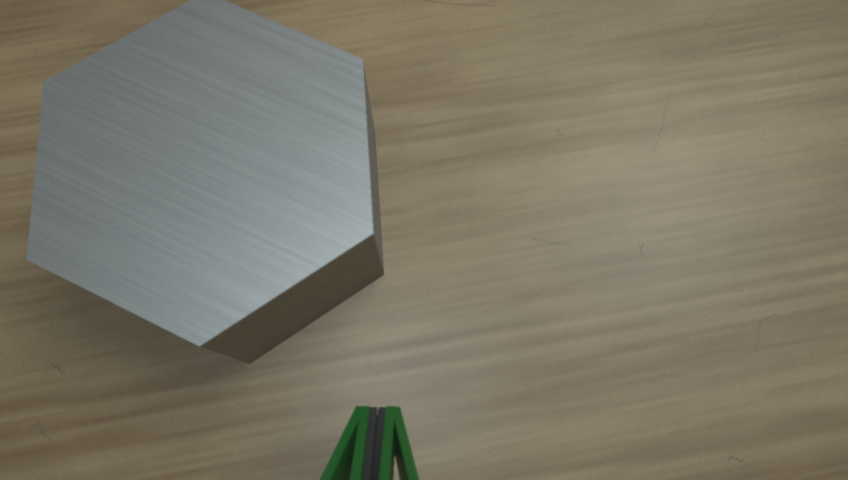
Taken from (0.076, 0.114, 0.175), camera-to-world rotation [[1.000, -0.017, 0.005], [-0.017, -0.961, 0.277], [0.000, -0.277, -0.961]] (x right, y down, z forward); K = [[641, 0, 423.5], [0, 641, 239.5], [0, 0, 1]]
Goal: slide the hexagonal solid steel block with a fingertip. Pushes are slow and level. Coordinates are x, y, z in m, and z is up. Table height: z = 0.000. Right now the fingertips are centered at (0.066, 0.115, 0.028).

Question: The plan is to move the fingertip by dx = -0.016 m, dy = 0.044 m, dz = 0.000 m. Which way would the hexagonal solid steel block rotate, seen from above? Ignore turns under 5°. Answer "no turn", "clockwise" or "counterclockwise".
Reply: counterclockwise

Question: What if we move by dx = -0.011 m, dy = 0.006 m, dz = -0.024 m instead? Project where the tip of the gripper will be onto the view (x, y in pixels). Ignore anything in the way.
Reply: (342, 398)
